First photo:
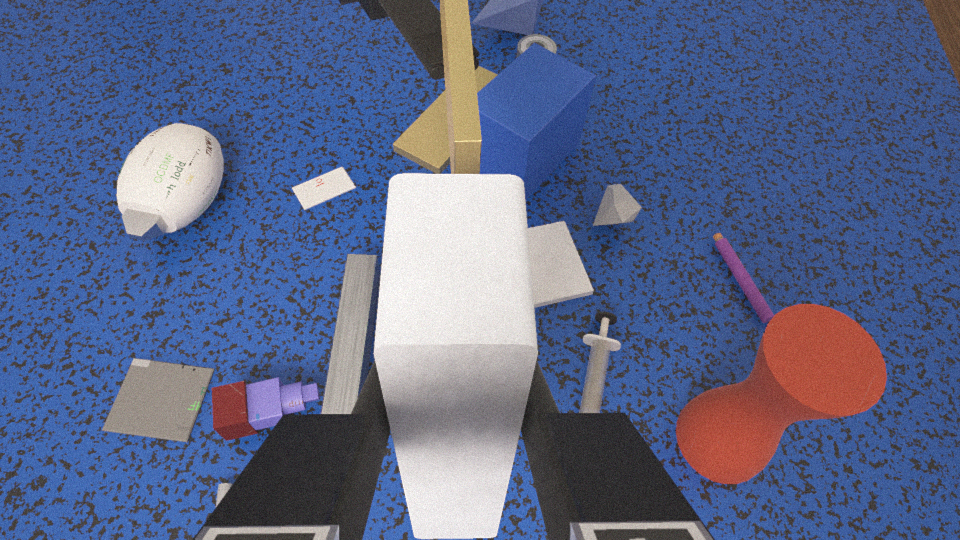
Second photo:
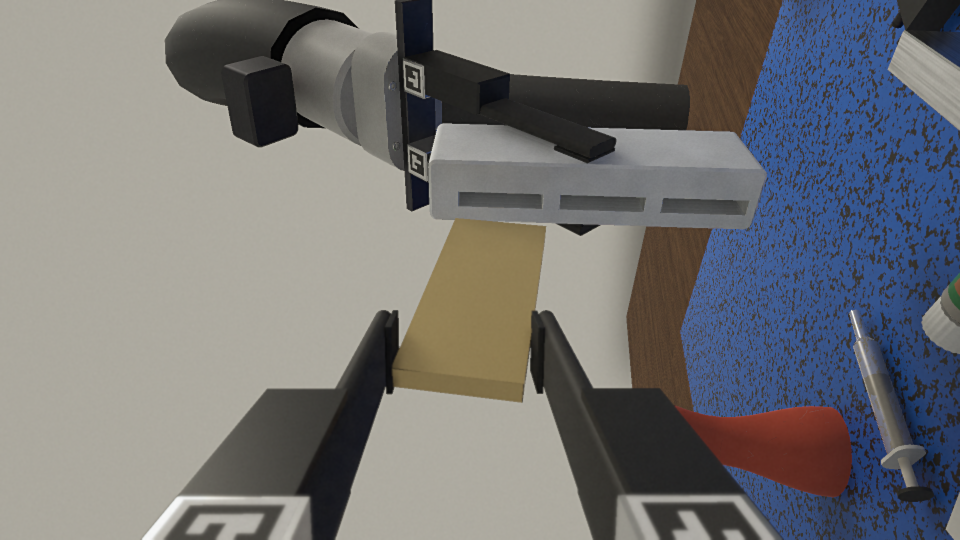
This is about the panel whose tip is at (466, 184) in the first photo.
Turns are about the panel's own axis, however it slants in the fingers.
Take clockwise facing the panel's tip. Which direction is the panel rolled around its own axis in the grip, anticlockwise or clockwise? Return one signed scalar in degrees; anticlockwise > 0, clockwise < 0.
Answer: 0
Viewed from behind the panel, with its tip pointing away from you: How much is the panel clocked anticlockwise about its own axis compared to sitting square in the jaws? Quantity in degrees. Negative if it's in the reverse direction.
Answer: 0
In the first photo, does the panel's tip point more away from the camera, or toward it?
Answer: toward
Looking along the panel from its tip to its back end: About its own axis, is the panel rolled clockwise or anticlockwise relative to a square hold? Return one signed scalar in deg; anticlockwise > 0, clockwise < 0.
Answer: 0
